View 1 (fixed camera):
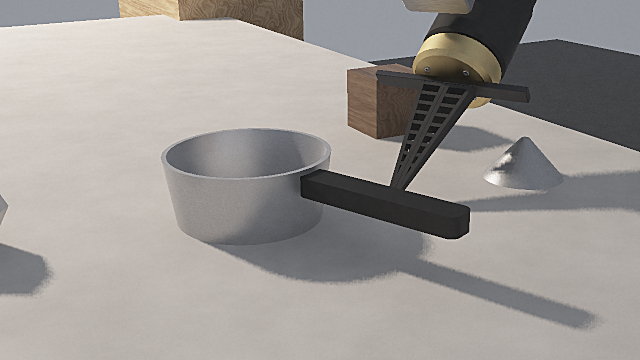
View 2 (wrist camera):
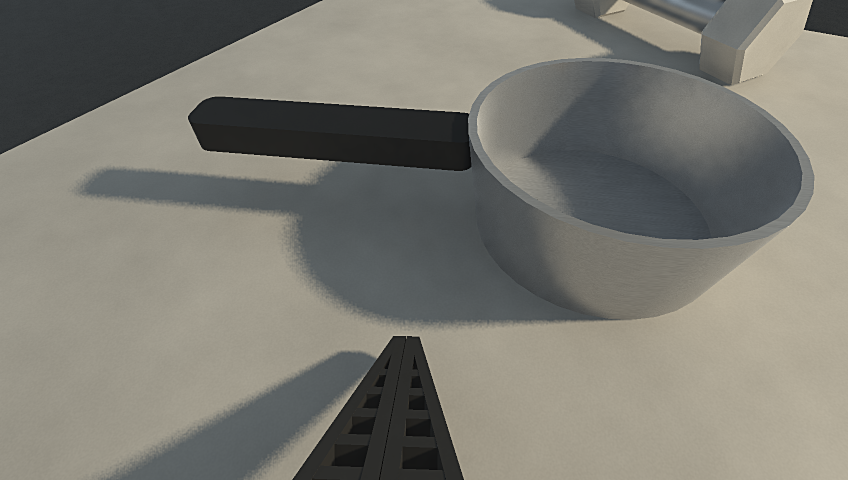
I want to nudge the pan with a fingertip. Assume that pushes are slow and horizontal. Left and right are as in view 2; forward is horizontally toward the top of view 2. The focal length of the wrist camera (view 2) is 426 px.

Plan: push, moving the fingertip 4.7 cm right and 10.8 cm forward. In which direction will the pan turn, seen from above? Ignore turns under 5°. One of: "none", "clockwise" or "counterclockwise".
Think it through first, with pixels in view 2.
The push goes from [406, 343] to [503, 153].
In view 2, it goes mostly up.
The center of mass is at [580, 188]. Projected to the push's height, it's at [576, 202].
The push's line passes left of the center of mass.
Pushing up, left of the center of mass, turns it clockwise.
Answer: clockwise
